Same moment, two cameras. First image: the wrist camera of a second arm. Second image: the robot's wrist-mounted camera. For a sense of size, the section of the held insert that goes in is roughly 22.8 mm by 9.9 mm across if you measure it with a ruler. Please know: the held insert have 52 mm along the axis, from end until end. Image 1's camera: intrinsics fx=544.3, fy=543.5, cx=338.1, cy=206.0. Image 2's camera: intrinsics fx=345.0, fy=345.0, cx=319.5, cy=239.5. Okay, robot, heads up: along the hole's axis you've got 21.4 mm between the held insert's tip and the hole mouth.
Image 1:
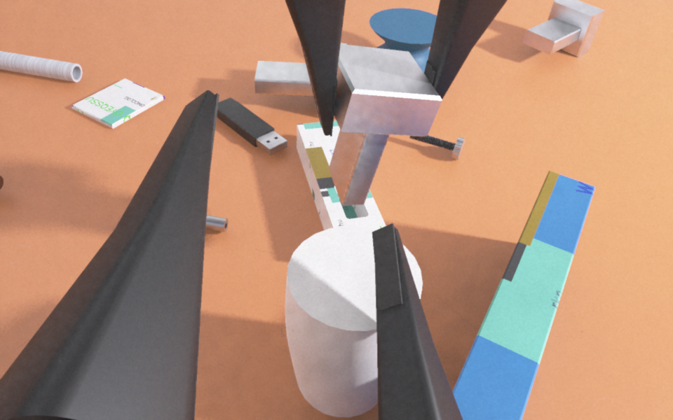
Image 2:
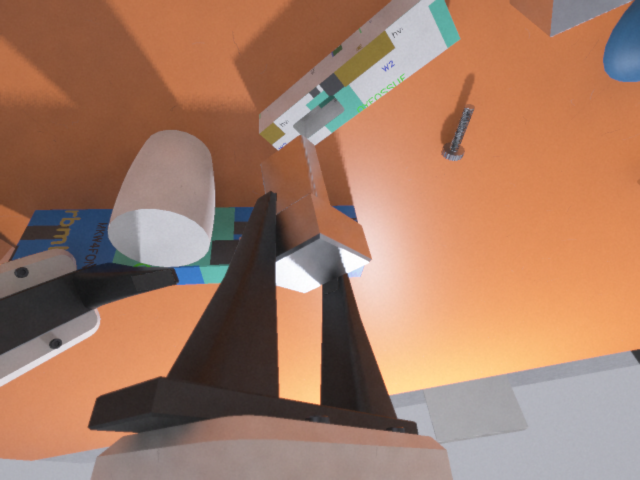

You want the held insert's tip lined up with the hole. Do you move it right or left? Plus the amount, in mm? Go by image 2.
right, 15.4 mm
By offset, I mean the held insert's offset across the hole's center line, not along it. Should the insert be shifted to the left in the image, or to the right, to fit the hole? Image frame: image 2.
It should be shifted to the right.
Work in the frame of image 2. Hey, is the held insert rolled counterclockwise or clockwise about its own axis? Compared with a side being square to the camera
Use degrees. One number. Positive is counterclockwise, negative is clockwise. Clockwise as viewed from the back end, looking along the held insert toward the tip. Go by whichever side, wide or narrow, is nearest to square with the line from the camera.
+33
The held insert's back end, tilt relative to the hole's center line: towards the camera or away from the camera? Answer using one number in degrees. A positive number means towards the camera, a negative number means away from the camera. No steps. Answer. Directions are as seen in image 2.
-9
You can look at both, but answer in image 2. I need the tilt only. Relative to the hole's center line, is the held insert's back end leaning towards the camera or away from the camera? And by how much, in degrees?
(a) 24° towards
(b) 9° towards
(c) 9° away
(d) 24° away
c
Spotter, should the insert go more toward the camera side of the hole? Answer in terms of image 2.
Yes
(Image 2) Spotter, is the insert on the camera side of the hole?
No
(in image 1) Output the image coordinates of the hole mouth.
(351, 200)
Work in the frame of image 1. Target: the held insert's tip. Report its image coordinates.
(346, 185)
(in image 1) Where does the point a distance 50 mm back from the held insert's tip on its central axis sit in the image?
(382, 75)
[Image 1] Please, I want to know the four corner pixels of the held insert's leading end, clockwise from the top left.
(327, 166), (350, 167), (365, 204), (341, 204)
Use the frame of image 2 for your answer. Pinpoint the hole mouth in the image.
(318, 118)
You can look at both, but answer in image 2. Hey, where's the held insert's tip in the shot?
(287, 155)
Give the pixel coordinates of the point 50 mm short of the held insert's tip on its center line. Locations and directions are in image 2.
(309, 263)
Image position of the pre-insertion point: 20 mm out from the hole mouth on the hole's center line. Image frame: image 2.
(323, 145)
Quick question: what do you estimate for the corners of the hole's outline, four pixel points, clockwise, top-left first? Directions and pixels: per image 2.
(291, 126), (332, 93), (345, 110), (305, 140)
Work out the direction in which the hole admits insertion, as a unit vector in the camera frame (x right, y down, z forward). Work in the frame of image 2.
[-0.11, -0.79, 0.61]
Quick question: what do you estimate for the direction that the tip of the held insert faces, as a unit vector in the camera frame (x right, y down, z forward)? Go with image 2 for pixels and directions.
[-0.20, -0.86, 0.47]
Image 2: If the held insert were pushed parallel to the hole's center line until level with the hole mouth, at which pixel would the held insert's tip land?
(284, 125)
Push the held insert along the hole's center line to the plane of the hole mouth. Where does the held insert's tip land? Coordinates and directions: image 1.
(342, 223)
